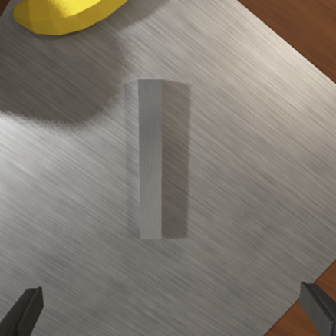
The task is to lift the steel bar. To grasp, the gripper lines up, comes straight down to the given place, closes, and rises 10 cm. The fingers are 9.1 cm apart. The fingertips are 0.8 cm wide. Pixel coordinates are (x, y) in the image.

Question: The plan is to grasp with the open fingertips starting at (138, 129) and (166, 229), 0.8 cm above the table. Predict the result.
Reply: A finger hits the steel bar on the way in.
